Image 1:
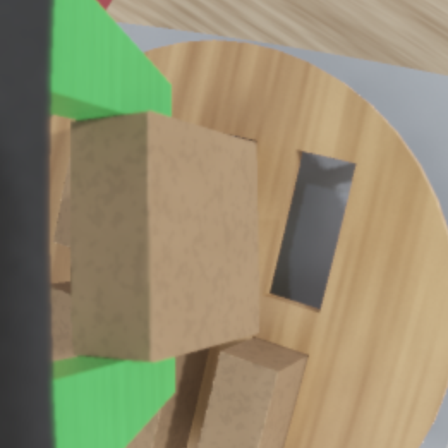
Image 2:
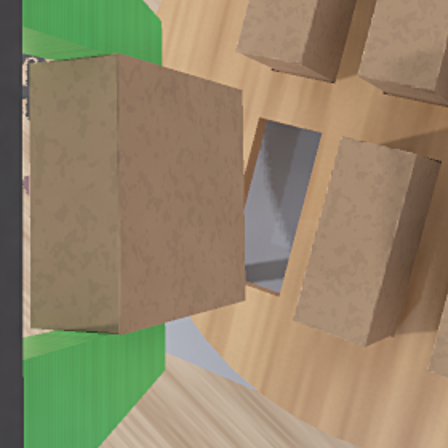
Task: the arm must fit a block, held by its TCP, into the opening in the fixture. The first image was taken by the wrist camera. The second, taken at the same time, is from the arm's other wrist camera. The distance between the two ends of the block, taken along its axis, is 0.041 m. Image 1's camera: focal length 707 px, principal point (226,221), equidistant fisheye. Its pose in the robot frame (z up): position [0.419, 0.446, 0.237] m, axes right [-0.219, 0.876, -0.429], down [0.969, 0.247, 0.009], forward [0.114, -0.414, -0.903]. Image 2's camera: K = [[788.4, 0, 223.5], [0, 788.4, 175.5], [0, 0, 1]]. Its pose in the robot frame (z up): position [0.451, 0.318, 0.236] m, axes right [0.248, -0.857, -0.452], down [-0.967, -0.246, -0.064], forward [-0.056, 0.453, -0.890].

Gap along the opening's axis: 39.8 mm

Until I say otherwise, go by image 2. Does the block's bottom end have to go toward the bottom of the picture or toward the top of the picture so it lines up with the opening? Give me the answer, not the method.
Down
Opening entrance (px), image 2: (269,205)
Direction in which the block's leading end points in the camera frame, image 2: [0.44, 0.03, 0.90]

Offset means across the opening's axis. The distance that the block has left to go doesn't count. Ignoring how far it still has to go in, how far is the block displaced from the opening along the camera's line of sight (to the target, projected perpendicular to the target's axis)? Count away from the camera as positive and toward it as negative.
-4.7 mm

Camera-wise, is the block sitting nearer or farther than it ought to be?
nearer
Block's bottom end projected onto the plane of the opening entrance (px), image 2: (287,202)
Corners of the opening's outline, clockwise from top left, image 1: (296,149), (356,163), (319,313), (262,295)

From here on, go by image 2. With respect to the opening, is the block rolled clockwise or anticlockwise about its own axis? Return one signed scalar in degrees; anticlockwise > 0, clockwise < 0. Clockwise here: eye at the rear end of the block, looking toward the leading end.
16

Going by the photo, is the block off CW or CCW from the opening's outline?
It's off 16° CCW.
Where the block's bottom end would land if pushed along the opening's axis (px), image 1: (291,233)
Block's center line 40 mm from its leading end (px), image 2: (75,194)
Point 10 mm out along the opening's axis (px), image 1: (295,232)
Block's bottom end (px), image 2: (206,195)
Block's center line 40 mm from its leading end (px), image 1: (110,237)
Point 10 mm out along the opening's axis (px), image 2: (250,204)
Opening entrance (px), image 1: (308,231)
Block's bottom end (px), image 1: (224,238)

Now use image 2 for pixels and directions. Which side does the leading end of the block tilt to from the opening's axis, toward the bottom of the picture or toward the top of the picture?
Up

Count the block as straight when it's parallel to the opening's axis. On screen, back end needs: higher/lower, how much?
Higher, 2°

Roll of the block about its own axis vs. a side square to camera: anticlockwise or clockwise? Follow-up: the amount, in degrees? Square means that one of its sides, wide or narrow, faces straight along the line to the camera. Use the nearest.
Anticlockwise, 2 degrees
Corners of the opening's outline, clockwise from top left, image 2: (259,117), (322,132), (279,296), (218,275)
